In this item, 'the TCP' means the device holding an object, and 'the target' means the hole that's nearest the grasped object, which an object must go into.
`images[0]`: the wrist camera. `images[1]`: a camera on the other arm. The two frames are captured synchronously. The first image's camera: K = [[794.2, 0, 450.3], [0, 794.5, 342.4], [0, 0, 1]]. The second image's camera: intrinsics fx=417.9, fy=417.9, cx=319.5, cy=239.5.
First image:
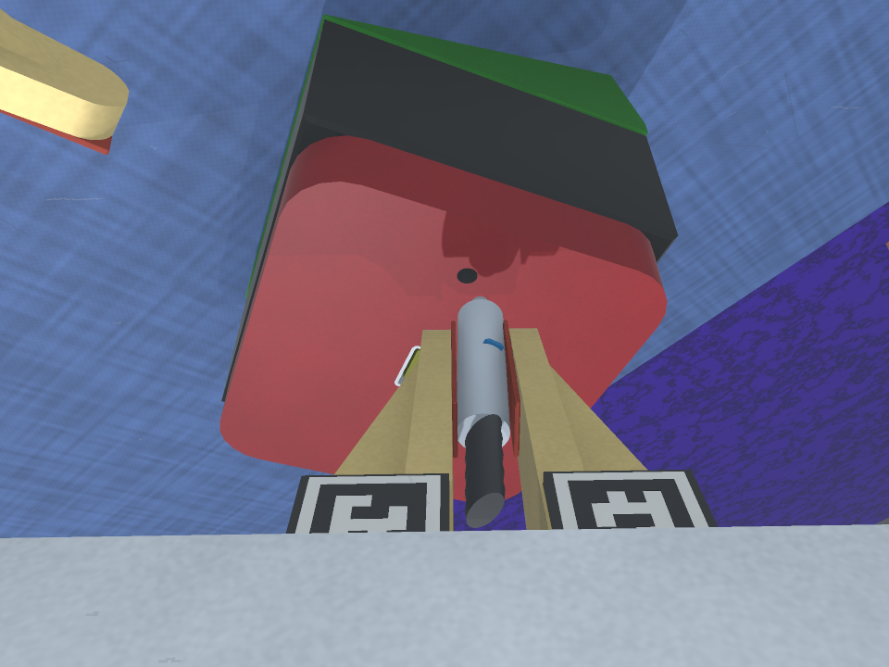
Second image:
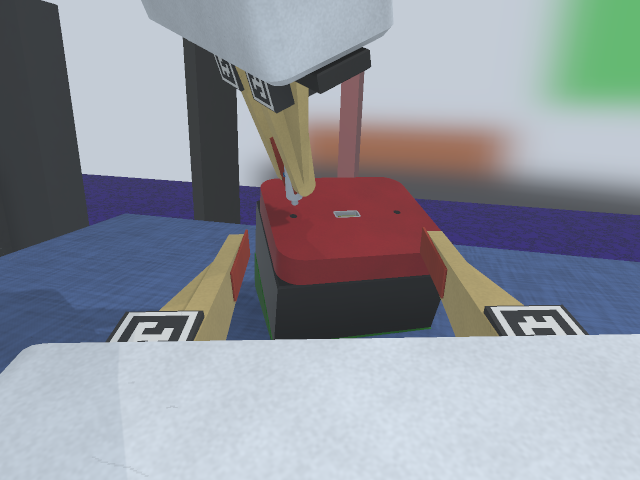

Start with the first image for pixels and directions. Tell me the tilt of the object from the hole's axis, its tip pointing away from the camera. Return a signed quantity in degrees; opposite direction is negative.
9

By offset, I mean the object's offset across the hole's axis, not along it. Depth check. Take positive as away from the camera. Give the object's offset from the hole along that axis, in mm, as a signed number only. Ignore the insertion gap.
+2.0

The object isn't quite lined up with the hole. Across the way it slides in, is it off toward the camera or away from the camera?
away

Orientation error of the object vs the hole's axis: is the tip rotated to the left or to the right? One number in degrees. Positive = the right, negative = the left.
1

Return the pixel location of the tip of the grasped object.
[480, 303]

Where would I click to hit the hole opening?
[467, 275]

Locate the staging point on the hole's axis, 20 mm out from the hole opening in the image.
[469, 352]

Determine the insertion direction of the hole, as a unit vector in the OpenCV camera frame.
[-0.01, -0.73, 0.69]

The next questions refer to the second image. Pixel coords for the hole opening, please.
[293, 216]

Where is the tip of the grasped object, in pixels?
[294, 203]

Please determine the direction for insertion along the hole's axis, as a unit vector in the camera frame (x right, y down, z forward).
[-0.11, 0.82, 0.57]

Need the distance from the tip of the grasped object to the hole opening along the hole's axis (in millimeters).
5.8 mm

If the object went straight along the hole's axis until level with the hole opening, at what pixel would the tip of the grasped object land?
[294, 213]

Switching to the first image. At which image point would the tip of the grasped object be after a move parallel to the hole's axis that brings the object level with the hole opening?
[479, 283]
